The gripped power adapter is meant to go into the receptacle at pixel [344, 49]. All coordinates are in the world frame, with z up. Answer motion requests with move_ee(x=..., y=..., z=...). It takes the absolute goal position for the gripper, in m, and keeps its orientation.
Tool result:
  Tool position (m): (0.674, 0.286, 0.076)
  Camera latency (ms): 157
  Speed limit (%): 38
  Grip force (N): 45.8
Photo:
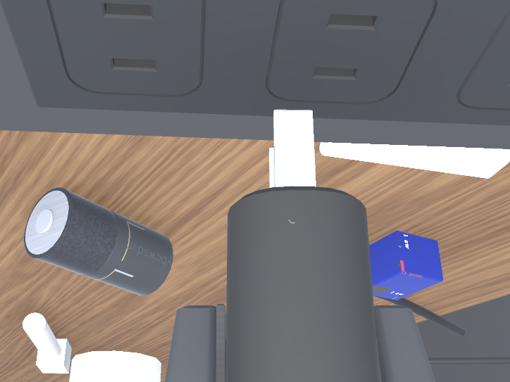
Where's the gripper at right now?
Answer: (0.674, 0.286, 0.076)
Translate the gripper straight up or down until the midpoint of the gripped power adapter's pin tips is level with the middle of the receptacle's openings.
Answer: move_ee(x=0.674, y=0.286, z=0.066)
